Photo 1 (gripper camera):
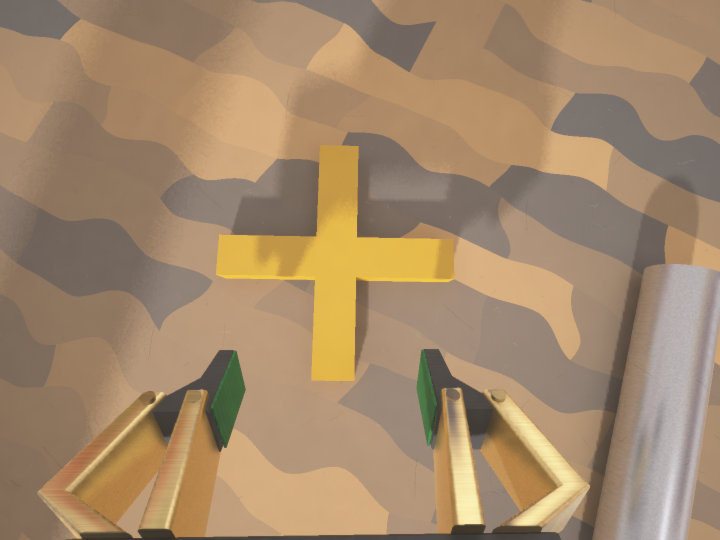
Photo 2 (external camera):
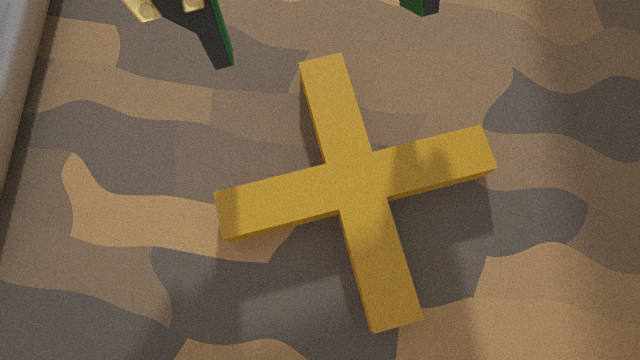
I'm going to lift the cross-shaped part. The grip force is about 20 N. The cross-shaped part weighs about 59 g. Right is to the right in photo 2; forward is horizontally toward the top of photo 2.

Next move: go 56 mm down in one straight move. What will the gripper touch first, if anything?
The table
